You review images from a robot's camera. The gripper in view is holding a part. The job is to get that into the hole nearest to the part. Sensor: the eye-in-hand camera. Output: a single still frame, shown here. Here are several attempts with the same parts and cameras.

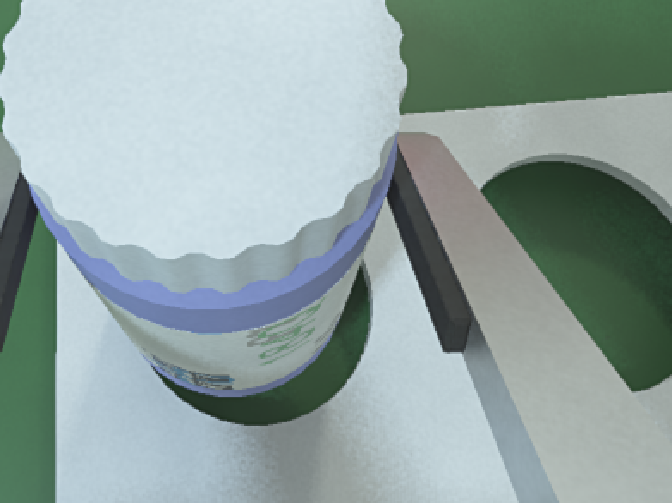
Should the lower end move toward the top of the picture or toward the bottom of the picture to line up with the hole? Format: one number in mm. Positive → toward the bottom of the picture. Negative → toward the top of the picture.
1.2

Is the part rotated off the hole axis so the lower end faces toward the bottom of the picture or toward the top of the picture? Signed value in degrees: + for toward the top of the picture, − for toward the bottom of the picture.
0

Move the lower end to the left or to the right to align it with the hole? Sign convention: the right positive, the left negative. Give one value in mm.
4.6
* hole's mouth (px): (251, 293)

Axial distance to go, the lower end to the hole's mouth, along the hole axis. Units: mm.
Can't tell exactly when looking along the axis: probably 0 to 15 mm. A look from the side would settle it.

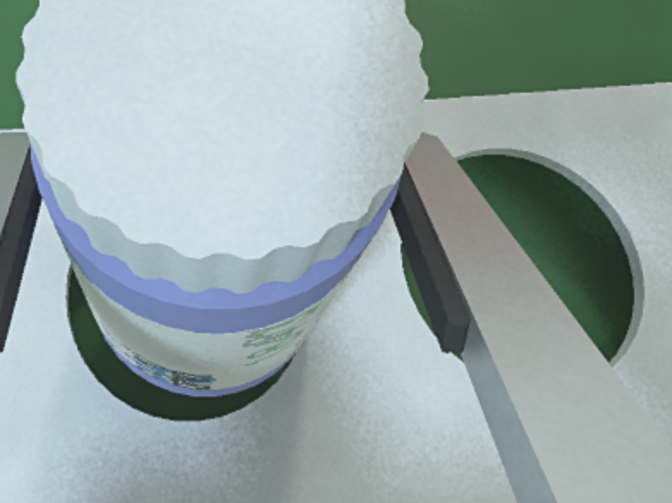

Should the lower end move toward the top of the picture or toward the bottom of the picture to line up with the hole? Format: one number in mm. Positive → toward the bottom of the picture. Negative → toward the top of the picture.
1.2

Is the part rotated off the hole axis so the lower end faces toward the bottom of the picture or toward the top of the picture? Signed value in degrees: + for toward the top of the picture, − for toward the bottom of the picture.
-4

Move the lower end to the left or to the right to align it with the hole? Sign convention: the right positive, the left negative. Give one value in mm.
-3.1
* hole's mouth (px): (187, 287)

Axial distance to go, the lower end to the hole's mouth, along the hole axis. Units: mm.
Can't tell exactly when looking along the axis: probably 0 to 12 mm. A look from the side would settle it.

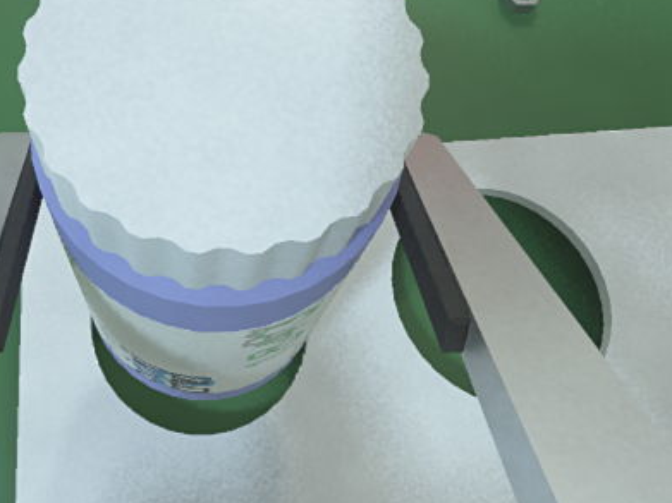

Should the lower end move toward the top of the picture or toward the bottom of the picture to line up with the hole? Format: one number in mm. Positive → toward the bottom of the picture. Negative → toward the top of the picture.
0.6

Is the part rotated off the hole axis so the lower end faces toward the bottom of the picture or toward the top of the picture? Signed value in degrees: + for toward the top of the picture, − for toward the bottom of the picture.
-1

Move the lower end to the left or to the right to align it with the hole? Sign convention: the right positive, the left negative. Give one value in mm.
-0.1
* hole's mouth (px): (199, 314)

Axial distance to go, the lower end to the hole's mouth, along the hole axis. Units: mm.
Can't tell exactly when looking along the axis: probably 14 to 33 mm. A look from the side would settle it.

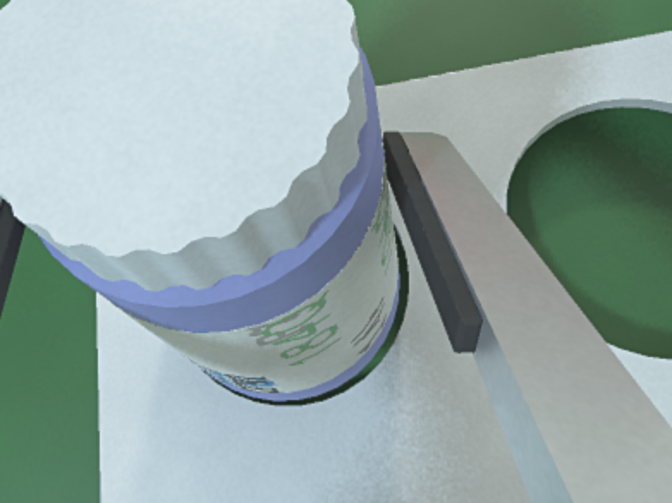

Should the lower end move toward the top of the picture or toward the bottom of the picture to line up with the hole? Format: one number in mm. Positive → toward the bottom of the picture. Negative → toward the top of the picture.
-2.4

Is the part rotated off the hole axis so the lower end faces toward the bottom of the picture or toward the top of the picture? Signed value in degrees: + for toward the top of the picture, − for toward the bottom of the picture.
-2

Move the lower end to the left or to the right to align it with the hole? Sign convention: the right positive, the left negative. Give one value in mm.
-0.6
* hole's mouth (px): (282, 273)
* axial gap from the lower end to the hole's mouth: 6.7 mm

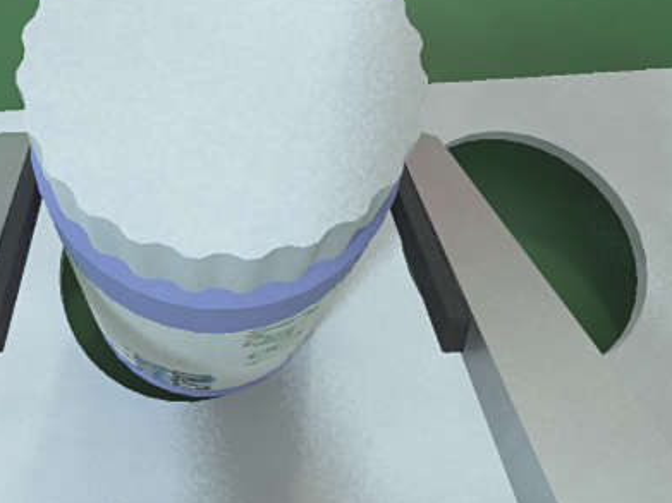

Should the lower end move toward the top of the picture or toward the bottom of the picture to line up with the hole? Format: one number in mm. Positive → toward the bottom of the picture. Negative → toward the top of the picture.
-1.8

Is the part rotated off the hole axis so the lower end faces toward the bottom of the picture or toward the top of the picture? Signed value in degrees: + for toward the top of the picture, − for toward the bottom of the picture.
-1

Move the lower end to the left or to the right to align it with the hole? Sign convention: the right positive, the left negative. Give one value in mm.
-3.8
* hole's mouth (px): (183, 267)

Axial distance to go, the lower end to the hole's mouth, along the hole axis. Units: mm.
Can't tell exactly when looking along the axis: probably 0 to 7 mm. A look from the side would settle it.

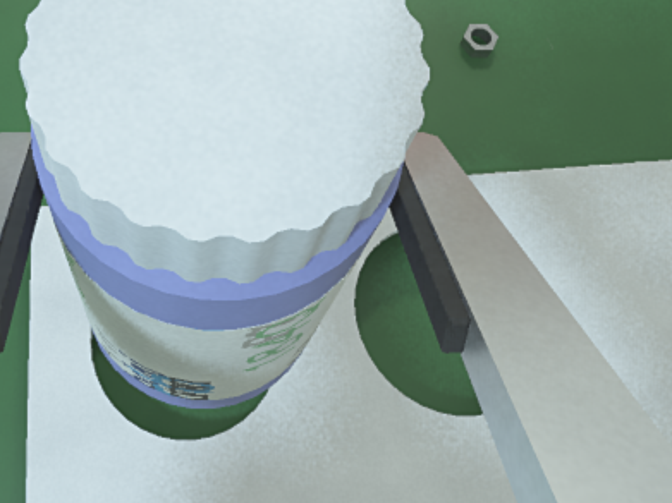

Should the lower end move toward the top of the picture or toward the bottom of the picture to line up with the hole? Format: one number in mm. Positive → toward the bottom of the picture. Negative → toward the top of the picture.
-2.0

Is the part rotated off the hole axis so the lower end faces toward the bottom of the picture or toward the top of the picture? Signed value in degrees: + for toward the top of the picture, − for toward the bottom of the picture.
-2

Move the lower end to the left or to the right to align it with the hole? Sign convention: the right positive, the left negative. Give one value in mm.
-2.8
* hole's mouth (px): (185, 334)

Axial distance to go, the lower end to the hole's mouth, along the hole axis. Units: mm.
Can't tell exactly when looking along the axis: probably 40 to 62 mm. A look from the side would settle it.

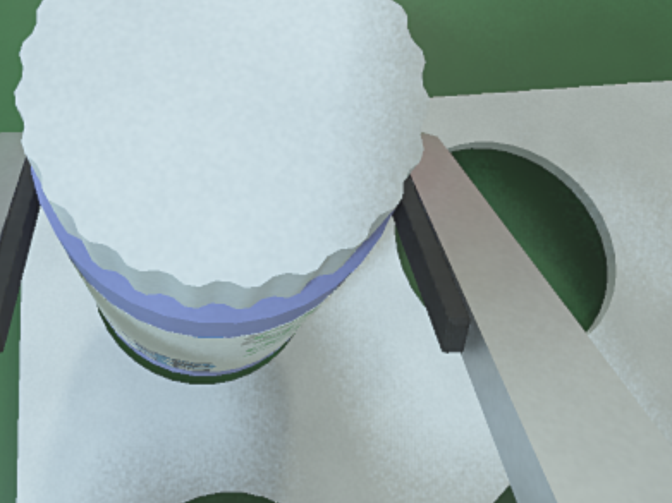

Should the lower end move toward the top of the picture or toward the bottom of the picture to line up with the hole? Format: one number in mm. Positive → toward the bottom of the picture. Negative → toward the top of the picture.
-3.1

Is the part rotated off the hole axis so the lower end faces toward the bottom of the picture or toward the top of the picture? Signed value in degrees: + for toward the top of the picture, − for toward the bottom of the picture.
2

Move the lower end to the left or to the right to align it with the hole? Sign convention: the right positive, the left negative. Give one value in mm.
0.0
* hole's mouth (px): (201, 266)

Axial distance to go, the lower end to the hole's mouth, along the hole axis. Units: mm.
Can't tell exactly when looking along the axis: probably 8 to 27 mm. A look from the side would settle it.

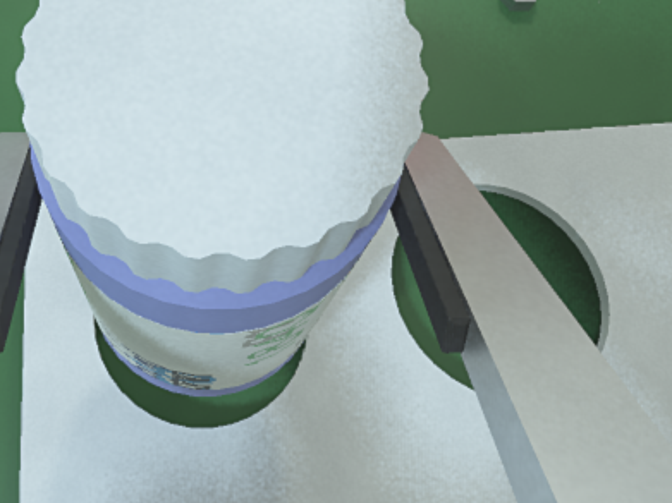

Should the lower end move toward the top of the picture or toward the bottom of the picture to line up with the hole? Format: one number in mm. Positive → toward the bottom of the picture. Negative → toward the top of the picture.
0.0

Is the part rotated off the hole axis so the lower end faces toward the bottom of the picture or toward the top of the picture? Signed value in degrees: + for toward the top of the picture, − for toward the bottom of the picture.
0

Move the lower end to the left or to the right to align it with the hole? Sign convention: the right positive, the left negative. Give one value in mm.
0.0
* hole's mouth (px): (201, 308)

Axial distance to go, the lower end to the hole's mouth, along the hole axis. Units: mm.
Can't tell exactly when looking along the axis: probably 15 to 34 mm. A look from the side would settle it.
